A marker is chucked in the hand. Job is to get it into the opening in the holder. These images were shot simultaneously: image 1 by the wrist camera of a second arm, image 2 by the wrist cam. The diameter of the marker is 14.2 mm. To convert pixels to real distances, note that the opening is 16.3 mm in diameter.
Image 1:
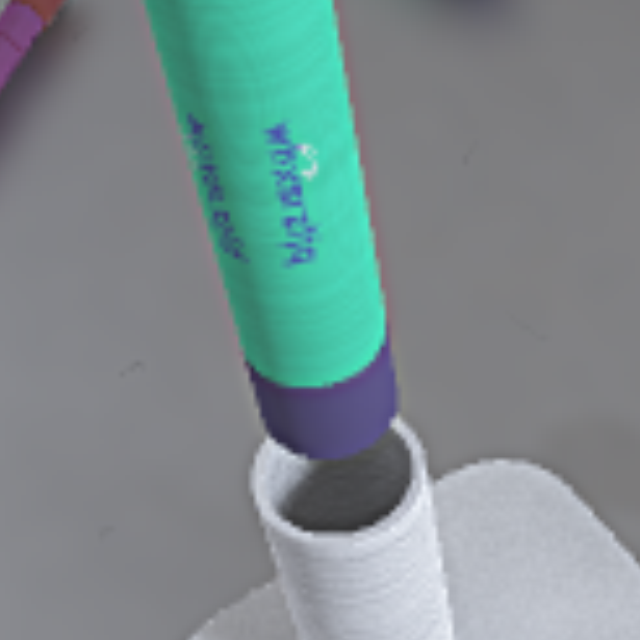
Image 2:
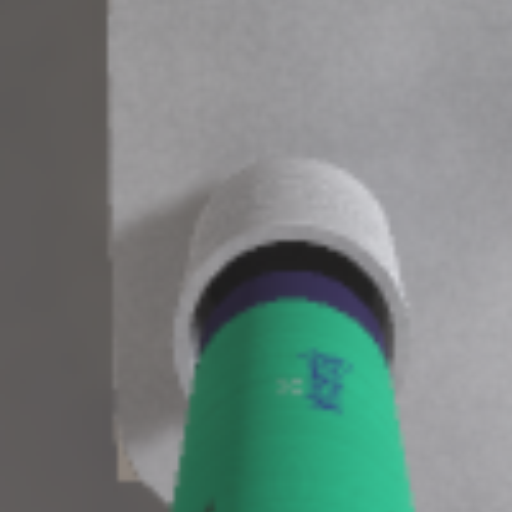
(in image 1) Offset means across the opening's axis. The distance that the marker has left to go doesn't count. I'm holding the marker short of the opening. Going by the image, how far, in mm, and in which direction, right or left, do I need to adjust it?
0.7 mm, left
